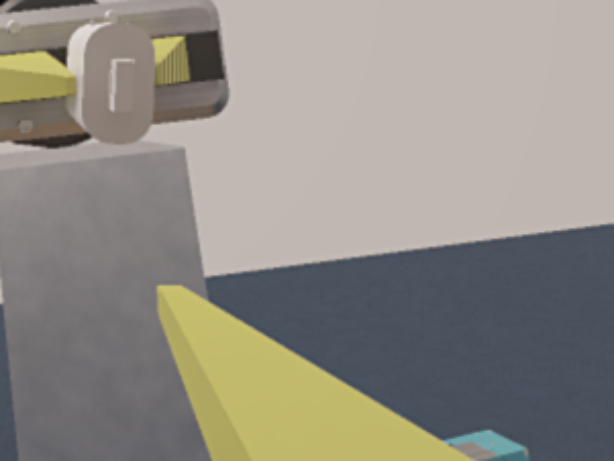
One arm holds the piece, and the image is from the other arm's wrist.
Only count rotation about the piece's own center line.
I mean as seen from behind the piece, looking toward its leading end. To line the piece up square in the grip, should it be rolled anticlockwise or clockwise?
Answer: clockwise
